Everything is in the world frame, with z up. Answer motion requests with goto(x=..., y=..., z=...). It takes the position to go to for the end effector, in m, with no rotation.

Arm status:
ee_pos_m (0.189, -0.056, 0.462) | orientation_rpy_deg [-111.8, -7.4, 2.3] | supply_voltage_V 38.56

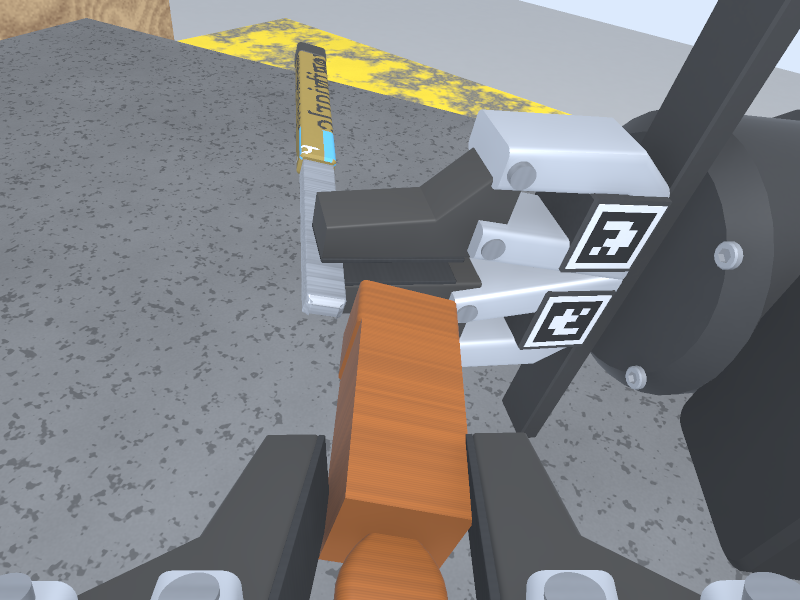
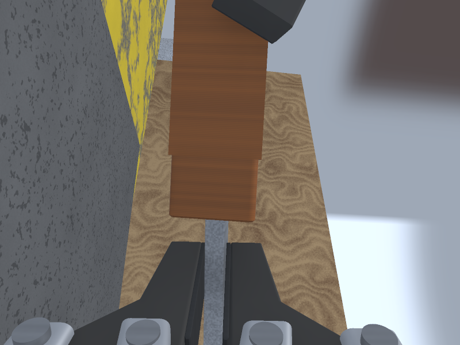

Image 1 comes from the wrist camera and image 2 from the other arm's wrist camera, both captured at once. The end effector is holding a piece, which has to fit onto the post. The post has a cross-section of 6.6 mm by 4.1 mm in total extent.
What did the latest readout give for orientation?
[-111.8, -7.4, 2.3]
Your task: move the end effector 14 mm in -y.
goto(x=0.189, y=-0.070, z=0.462)
